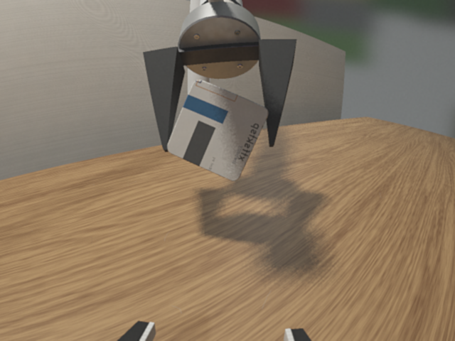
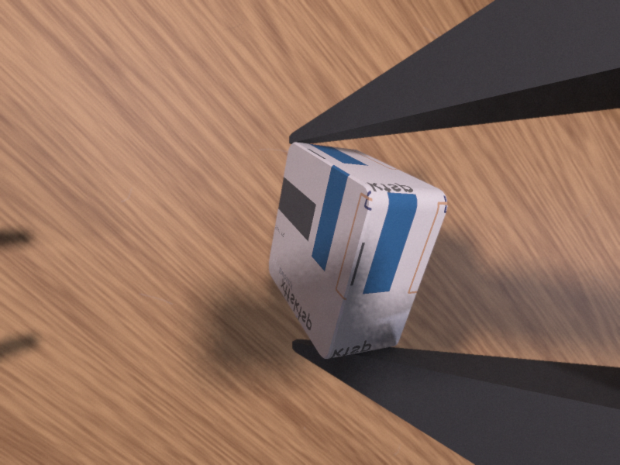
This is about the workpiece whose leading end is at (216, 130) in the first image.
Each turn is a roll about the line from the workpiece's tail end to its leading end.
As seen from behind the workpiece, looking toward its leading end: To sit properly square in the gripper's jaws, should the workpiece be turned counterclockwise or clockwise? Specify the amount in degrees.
27° clockwise
